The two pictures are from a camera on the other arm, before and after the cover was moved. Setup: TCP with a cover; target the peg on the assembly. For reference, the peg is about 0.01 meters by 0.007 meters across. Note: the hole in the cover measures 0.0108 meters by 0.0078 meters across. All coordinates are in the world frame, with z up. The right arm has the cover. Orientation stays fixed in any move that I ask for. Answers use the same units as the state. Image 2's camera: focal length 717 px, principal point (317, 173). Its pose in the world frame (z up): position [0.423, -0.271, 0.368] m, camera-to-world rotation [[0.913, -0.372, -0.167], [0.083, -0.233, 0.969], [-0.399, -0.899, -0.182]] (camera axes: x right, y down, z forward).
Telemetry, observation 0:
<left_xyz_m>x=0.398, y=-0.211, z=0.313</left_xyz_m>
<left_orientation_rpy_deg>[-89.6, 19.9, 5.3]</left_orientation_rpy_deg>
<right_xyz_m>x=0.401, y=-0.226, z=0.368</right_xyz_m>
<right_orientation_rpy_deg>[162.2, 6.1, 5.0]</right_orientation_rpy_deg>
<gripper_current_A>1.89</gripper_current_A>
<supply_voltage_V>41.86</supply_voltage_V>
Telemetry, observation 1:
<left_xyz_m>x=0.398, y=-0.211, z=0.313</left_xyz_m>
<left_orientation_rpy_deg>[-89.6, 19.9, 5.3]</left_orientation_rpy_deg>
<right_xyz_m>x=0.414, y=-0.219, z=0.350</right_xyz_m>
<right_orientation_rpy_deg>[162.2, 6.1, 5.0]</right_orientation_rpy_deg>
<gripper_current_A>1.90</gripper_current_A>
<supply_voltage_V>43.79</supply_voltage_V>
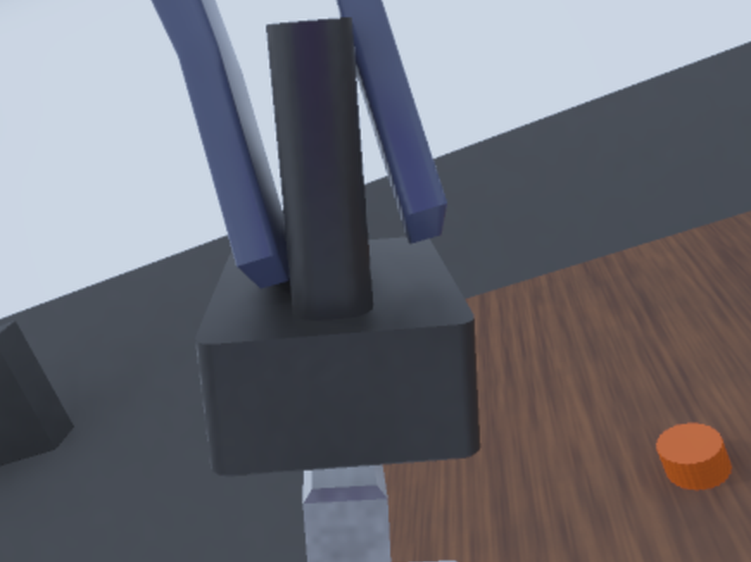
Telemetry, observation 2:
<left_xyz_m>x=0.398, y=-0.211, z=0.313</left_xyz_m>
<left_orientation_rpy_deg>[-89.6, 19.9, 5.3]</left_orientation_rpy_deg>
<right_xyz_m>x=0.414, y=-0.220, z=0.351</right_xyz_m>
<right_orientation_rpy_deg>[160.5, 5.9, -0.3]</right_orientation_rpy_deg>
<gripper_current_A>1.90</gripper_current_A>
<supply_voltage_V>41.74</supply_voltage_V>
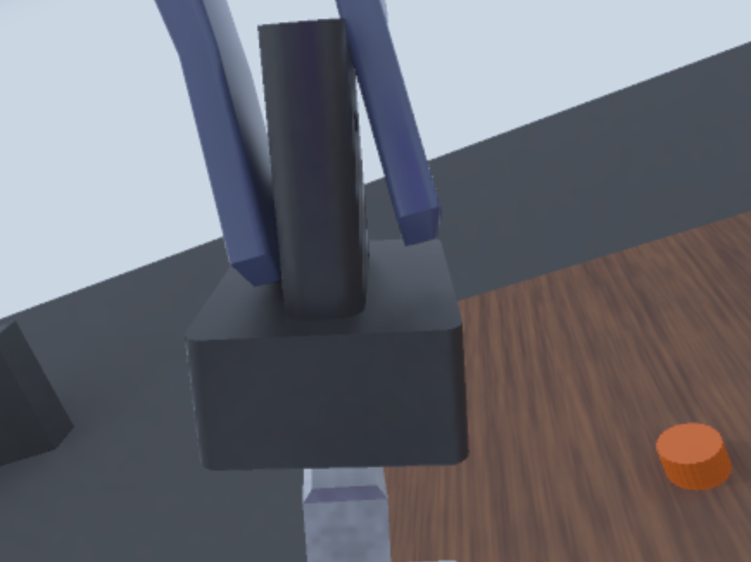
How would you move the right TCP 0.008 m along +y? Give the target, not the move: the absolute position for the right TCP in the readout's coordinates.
x=0.414, y=-0.212, z=0.351
